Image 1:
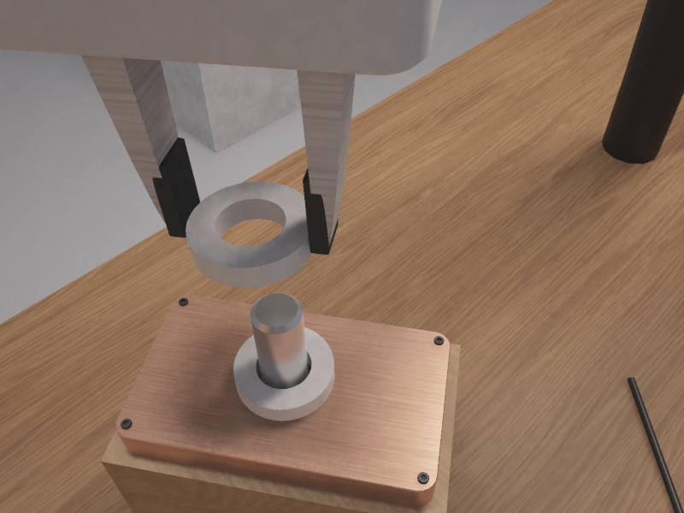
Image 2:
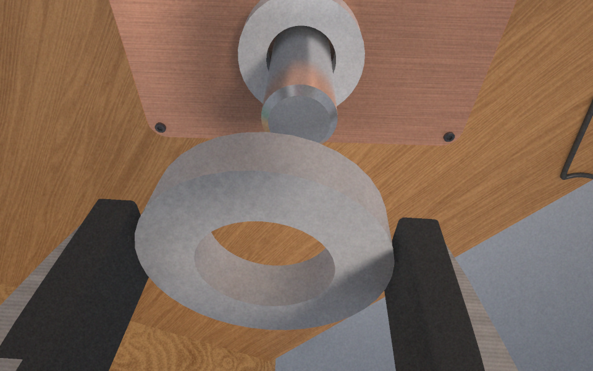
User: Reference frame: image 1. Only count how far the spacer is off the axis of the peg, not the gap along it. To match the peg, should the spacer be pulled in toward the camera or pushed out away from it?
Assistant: Pulled in
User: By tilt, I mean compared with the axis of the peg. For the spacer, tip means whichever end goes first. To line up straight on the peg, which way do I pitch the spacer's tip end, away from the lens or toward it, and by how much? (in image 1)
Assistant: Away from the lens, 2°
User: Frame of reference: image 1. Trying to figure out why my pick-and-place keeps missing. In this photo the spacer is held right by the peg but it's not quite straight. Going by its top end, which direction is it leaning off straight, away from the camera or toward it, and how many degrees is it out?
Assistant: Away from the camera, 2°
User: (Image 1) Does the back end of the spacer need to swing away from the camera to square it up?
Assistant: No
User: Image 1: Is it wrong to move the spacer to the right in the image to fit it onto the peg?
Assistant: No
